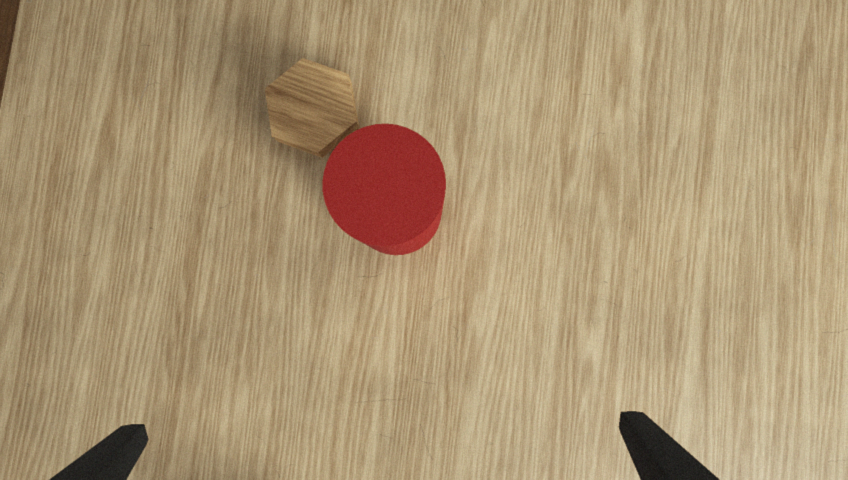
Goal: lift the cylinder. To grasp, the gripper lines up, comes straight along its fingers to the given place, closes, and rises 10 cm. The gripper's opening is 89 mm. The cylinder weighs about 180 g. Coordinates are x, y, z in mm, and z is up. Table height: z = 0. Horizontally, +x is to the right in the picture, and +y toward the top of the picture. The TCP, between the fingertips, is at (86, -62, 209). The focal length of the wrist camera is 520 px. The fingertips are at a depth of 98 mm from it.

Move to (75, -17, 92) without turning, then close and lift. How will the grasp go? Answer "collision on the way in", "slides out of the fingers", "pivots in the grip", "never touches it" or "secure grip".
never touches it

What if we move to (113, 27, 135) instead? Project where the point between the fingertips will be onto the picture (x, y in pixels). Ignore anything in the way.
(481, 99)

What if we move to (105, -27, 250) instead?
(514, 208)

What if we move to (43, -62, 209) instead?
(154, 425)

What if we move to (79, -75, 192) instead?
(358, 462)

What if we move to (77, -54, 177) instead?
(358, 356)

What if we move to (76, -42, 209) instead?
(331, 317)

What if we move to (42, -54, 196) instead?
(187, 370)

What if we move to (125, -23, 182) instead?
(553, 231)
